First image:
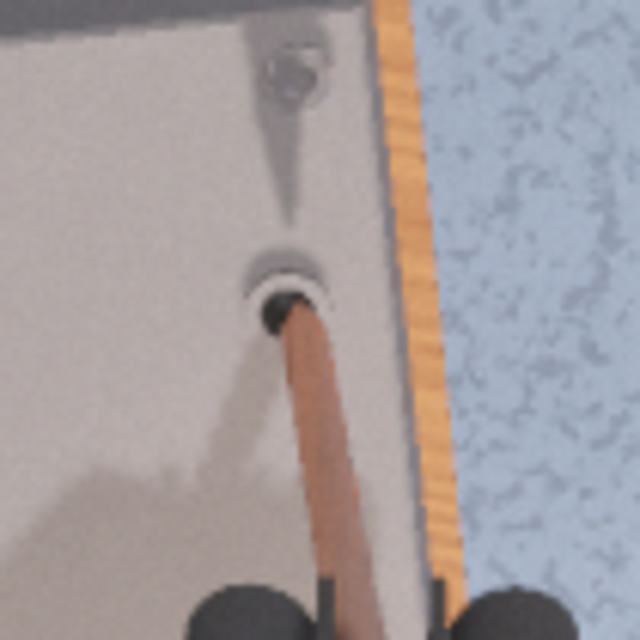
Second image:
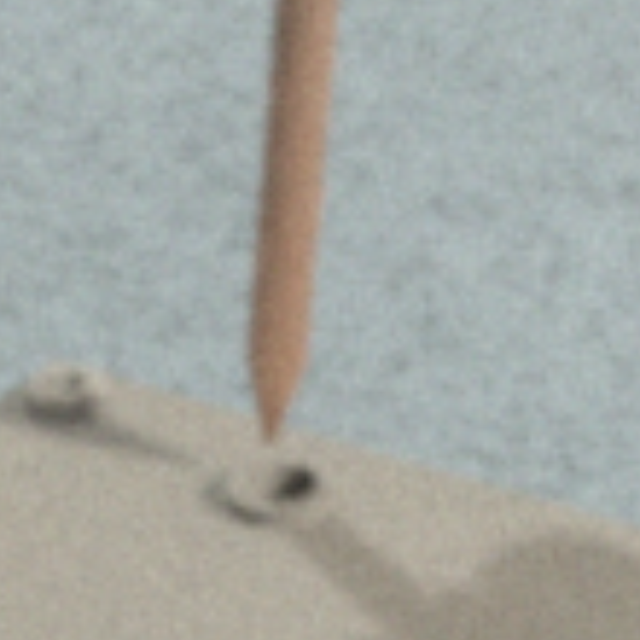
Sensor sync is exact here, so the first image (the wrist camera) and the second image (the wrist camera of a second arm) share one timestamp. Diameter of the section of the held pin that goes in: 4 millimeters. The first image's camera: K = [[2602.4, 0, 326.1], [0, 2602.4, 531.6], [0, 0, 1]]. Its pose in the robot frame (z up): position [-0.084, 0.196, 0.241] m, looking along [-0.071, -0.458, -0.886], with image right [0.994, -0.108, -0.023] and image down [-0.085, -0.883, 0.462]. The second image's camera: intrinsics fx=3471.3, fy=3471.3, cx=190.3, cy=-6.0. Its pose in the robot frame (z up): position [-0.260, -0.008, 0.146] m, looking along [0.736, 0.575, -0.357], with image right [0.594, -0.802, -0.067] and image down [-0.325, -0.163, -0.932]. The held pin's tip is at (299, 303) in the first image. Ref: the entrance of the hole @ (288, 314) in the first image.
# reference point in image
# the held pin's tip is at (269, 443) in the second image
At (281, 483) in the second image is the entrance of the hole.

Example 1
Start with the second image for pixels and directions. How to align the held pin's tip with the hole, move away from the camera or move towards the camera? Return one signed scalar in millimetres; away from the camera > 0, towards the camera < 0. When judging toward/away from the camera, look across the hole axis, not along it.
-2
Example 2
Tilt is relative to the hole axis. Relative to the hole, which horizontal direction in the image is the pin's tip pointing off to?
Left
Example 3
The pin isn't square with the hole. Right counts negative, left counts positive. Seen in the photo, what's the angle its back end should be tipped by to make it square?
8°
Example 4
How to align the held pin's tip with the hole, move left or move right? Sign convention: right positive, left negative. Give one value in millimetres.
1
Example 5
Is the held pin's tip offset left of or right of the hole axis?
left
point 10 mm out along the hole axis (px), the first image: (283, 361)
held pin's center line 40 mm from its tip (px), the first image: (343, 559)
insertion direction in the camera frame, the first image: [0.02, -0.46, 0.89]
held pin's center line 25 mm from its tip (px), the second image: (299, 85)
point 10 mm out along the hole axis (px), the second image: (272, 344)
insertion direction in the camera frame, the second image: [0.07, 0.93, 0.36]
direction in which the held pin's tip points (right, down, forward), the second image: [-0.07, 0.94, 0.33]
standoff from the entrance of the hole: 2 mm
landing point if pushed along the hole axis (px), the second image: (270, 468)
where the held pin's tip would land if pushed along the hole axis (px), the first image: (299, 294)
